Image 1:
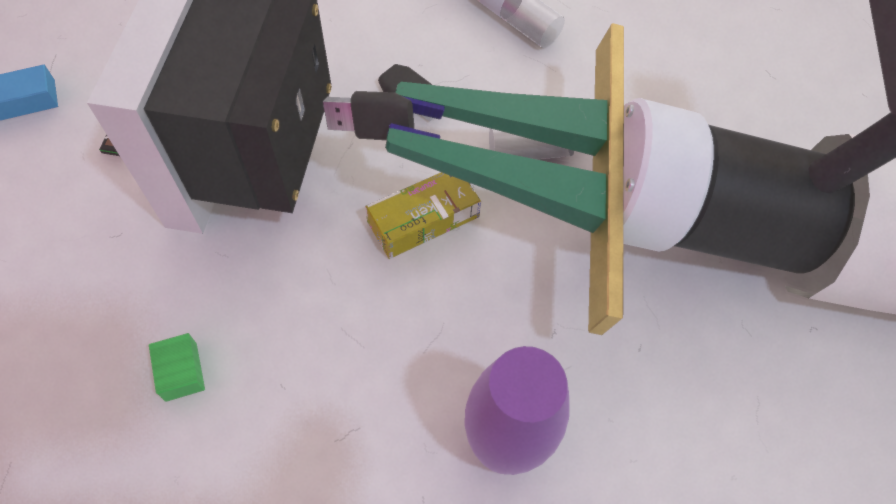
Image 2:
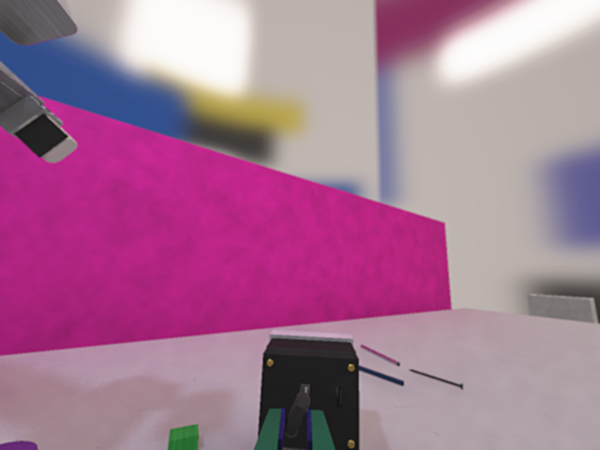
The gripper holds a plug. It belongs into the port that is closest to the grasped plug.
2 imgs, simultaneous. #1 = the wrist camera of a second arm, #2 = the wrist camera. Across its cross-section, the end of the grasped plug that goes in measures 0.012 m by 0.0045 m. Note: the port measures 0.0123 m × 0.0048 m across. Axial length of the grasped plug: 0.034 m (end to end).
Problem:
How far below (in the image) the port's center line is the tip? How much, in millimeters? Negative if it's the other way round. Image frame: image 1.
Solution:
1.7

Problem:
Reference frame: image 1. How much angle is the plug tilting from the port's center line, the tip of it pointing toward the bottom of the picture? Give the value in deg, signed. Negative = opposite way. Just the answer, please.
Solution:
5

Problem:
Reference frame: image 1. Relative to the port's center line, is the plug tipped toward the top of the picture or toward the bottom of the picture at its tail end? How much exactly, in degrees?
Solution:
5 deg up

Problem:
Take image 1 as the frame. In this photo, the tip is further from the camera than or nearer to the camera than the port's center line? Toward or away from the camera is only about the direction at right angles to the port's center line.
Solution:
nearer

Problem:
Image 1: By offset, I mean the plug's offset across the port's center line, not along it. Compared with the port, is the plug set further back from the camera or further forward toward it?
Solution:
Further forward

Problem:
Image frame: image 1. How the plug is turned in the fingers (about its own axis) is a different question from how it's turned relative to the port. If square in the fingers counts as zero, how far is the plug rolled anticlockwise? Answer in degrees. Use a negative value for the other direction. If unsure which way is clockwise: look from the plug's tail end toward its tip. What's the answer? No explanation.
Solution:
-27

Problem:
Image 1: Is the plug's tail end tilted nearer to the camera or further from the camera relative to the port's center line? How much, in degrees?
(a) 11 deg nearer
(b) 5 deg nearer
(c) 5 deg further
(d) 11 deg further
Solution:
a

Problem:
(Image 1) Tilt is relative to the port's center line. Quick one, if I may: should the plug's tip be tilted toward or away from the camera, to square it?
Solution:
Toward

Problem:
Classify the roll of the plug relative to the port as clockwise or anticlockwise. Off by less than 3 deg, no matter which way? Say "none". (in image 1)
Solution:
clockwise
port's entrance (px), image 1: [300, 104]
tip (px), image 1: [327, 113]
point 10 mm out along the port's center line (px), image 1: [325, 108]
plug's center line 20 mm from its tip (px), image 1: [376, 116]
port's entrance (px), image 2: [304, 395]
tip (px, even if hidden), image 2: [300, 403]
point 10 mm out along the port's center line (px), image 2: [304, 402]
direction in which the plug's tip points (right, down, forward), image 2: [0.10, 0.40, 0.91]
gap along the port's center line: 11.1 mm
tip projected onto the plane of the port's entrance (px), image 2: [301, 395]
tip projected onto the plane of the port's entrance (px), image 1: [298, 109]

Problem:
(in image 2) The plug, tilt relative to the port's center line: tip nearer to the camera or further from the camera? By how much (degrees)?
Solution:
12 deg further

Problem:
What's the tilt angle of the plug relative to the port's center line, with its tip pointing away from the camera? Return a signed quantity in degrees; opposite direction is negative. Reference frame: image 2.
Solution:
12
